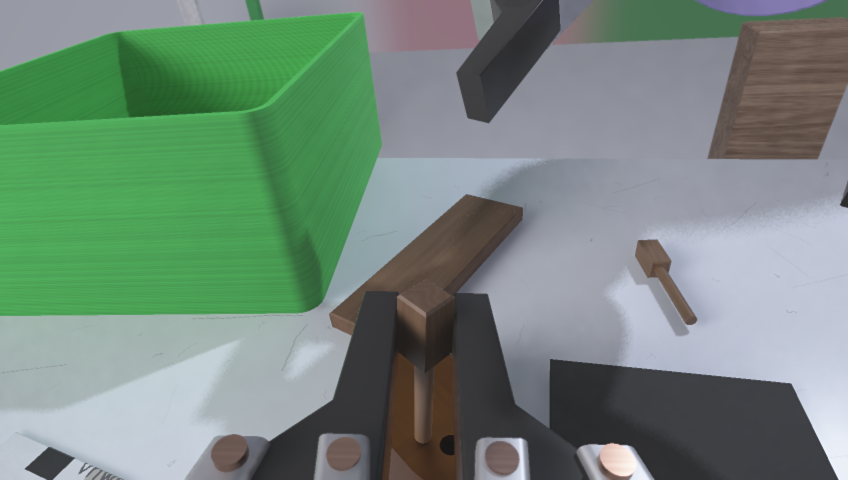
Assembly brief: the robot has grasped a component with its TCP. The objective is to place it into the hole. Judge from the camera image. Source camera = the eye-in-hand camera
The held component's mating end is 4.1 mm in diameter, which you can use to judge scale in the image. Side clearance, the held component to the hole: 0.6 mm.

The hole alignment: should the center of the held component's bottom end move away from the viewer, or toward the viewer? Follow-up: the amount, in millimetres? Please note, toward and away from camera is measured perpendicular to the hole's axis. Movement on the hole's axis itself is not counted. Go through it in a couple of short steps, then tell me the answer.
Tip at [423, 436], hole at [450, 444]
Gap along the axis ≈ 0.3 mm
Pushed straight in, it lands at [423, 437]
Its miss has a component of 11.3 px away from the viewer
Scale that way ≈ 3.87 px/mm
Offset = 11.3 / 3.87 = 2.9 mm
=> 2.9 mm toward
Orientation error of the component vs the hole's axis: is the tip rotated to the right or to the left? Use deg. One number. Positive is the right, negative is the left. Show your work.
Tip at [423, 436]
30 mm back along its center line: [425, 347]
If it were straight, that would be at [410, 345]
The difference has a component of 14.7 px to the right
At about 5.01 px/mm, that's 14.7 / 5.01 = 2.9 mm
Its rear end leans asin(2.9 / 30) = 6° that way, so its tip points to the left
=> -6
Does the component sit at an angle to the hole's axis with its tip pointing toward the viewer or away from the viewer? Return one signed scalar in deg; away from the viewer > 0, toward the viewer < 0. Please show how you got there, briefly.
Tip at [423, 436]
30 mm back along its center line: [425, 347]
If it were straight, that would be at [410, 345]
The difference has a component of 2.4 px toward the viewer
At about 3.68 px/mm, that's 2.4 / 3.68 = 0.7 mm
Its rear end leans asin(0.7 / 30) = 1° that way, so its tip points away from the viewer
=> 1
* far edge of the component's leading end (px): [422, 428]
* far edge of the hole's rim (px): [449, 434]
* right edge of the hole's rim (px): [462, 443]
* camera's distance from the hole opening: 12.2 cm
